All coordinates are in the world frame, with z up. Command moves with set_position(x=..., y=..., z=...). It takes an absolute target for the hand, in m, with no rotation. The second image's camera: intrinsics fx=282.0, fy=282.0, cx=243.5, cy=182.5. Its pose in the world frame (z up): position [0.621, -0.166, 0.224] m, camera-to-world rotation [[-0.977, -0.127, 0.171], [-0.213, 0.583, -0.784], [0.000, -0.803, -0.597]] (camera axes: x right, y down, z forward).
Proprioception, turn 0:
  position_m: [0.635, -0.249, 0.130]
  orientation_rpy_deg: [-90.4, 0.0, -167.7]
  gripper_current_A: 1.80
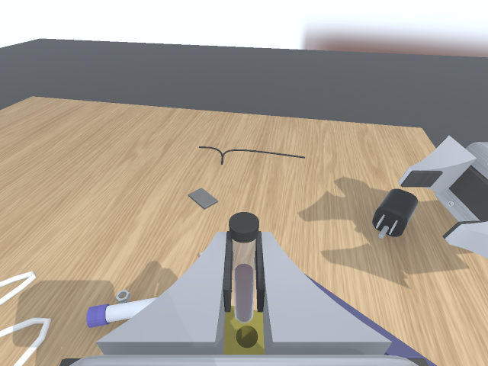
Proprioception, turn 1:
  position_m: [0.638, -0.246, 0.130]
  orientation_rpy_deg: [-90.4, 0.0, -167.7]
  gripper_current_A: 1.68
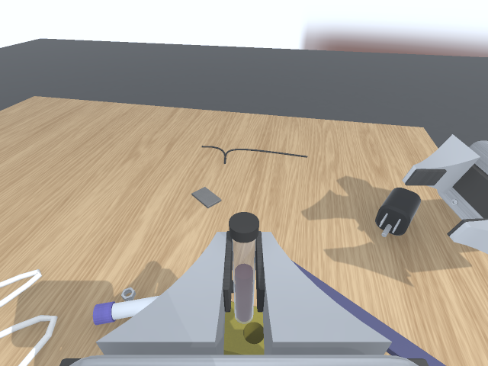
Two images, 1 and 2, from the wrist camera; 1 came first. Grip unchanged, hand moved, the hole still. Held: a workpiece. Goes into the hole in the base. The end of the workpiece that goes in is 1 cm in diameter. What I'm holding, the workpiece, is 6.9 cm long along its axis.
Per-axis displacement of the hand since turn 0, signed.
[0.003, 0.003, 0.000]
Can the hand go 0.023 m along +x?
set_position(x=0.661, y=-0.246, z=0.130)
